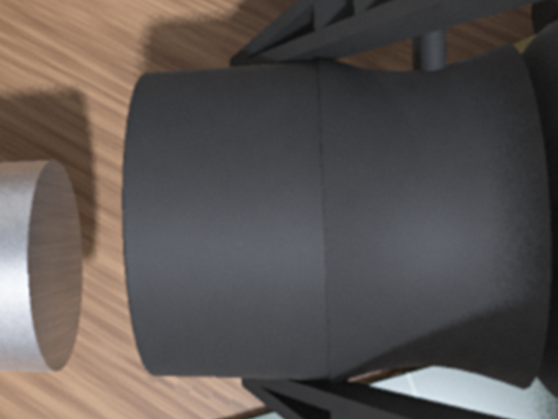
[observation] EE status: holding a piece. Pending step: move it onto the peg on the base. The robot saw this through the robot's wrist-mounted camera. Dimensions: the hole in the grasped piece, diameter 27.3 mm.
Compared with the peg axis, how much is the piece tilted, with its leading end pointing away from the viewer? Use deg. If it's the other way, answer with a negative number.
0.1

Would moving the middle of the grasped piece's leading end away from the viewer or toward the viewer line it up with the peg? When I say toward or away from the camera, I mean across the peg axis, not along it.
Toward
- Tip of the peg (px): [57, 264]
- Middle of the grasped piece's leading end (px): [151, 223]
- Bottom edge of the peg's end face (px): [60, 370]
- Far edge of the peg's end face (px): [82, 262]
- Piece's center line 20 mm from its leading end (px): [324, 219]
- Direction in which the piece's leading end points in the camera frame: [-0.96, 0.04, 0.27]
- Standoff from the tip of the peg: 11.1 mm
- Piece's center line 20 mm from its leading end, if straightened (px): [324, 218]
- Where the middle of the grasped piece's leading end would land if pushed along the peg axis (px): [61, 225]
